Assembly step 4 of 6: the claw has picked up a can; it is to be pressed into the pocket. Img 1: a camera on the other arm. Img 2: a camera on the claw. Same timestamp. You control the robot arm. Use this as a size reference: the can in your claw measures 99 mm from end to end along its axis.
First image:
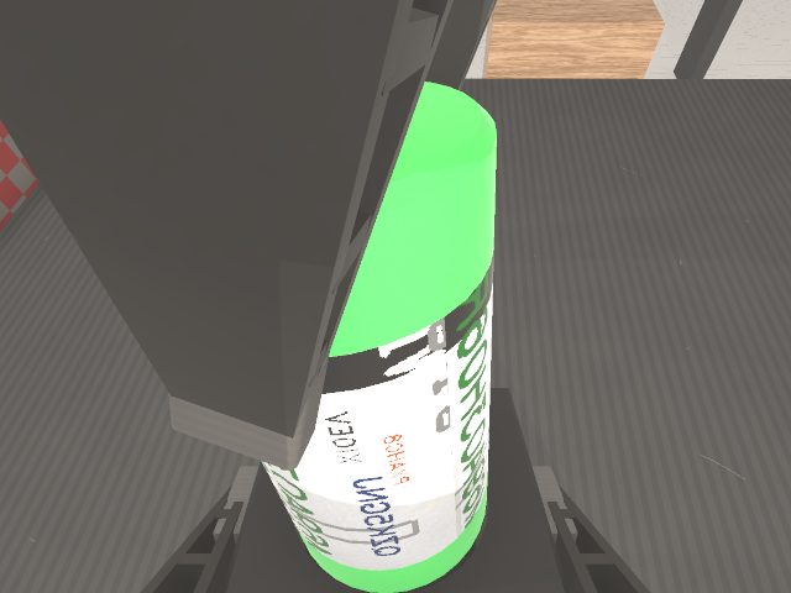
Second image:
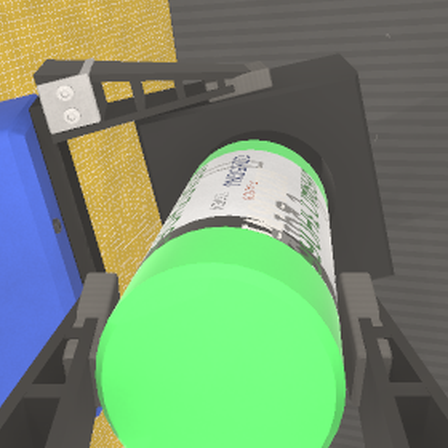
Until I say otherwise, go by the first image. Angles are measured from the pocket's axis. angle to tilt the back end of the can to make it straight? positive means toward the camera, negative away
-6°

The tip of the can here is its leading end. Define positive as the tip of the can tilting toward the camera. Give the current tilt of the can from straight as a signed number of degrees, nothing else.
-6

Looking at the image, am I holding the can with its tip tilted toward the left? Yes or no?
No

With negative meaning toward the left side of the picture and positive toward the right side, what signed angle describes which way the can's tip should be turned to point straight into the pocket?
-6°

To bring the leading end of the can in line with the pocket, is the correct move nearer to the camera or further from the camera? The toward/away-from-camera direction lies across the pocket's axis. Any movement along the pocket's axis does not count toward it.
further

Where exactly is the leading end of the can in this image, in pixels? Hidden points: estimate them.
[391, 490]

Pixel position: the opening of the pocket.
[390, 491]

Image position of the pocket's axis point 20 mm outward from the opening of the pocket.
[390, 443]

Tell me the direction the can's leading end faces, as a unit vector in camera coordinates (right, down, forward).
[0.11, 0.77, 0.62]

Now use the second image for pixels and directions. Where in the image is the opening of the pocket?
[262, 200]

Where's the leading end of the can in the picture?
[256, 207]

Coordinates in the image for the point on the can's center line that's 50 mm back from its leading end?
[241, 272]

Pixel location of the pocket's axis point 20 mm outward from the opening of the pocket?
[266, 226]

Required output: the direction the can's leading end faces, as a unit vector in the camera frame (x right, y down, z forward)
[0.11, -0.13, 0.99]

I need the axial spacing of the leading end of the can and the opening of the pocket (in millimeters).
3.8 mm

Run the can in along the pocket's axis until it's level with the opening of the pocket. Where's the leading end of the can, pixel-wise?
[255, 203]

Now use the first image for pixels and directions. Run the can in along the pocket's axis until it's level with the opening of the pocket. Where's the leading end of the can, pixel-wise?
[391, 499]

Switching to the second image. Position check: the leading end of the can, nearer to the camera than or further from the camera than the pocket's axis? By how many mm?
further, 0.5 mm
